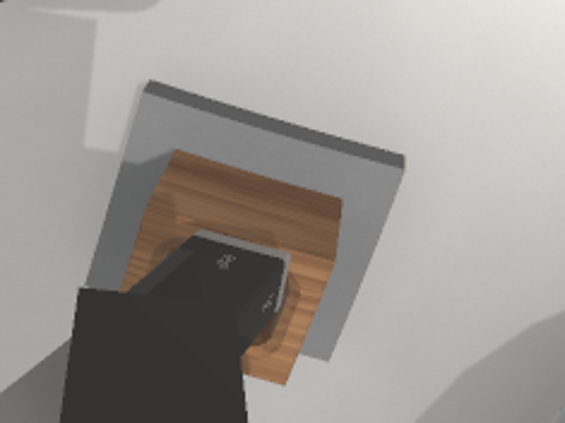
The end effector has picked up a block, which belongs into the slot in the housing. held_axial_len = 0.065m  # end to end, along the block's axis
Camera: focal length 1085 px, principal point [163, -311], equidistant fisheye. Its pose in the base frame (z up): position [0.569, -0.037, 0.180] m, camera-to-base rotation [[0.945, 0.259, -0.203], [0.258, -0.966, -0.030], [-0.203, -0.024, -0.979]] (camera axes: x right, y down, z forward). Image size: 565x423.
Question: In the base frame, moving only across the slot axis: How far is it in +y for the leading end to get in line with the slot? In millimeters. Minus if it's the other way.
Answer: -9.9
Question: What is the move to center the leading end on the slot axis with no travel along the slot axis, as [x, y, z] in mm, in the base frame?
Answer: [-1.4, -9.9, 0.0]
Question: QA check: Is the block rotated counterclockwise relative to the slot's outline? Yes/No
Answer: Yes
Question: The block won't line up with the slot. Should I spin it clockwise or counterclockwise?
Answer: Spin it 8° clockwise.
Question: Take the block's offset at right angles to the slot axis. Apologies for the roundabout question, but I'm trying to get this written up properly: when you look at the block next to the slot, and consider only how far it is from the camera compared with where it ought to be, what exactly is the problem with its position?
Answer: It's too close to the camera
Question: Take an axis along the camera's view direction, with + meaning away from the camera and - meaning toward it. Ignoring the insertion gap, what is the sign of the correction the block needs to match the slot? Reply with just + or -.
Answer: +
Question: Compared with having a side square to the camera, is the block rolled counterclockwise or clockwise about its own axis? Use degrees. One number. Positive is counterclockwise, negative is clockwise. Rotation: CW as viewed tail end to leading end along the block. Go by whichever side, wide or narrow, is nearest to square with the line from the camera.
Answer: 28
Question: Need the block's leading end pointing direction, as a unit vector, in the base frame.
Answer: [0.20, -0.07, -0.98]
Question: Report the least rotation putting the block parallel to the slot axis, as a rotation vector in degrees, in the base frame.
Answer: [4, 12, 0]
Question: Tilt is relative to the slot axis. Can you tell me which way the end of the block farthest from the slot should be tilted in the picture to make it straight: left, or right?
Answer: Right
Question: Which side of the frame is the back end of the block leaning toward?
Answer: Left
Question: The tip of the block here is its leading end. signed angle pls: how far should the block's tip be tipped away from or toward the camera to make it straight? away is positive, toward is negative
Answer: -5°
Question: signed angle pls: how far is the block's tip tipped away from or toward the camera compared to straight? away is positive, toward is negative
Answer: +5°
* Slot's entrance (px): [217, 300]
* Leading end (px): [239, 268]
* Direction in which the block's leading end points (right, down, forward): [0.37, 0.15, 0.92]
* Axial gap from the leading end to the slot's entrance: 5.2 mm
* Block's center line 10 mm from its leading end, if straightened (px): [229, 301]
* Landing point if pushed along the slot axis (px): [244, 252]
